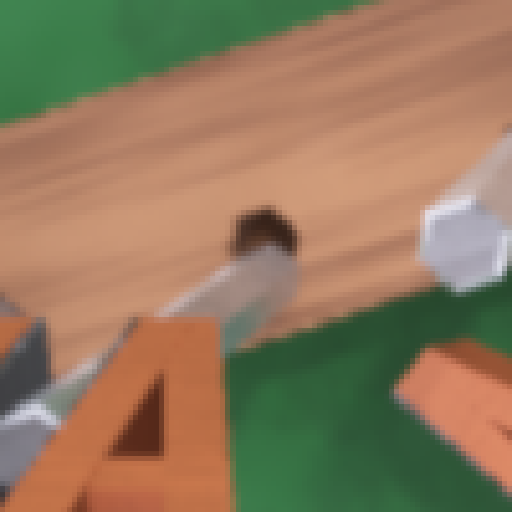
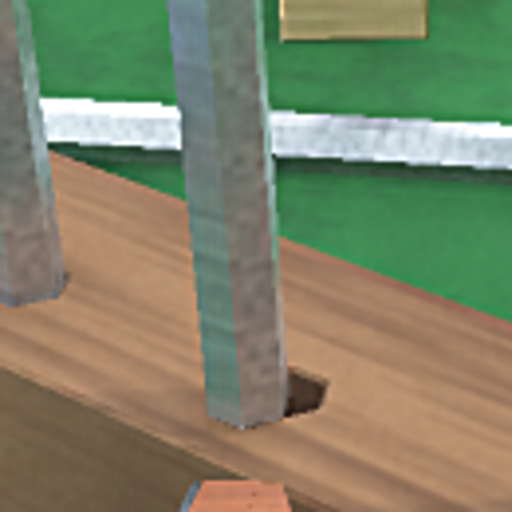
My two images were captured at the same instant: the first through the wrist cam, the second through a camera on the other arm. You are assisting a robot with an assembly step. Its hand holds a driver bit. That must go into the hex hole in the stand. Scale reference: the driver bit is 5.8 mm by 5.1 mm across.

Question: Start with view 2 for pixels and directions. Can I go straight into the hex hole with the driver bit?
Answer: No. Twist the driver bit 5° clockwise, as seen from its rear end. Move the driver bit 2 mm right and 2 mm to the far side. Then slide it straight in.
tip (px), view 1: (270, 275)
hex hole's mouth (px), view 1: (263, 242)
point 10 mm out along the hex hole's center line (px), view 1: (237, 260)
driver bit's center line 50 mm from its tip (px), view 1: (97, 407)
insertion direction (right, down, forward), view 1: [0.00, -0.11, 0.99]
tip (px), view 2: (249, 408)
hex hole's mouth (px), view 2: (283, 392)
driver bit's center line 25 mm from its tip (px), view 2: (220, 64)
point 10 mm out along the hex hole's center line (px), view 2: (273, 264)
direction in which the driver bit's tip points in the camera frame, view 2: [-0.02, 0.85, 0.52]
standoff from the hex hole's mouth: 0 mm
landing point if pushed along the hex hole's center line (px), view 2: (249, 410)
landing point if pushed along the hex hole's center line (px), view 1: (271, 275)
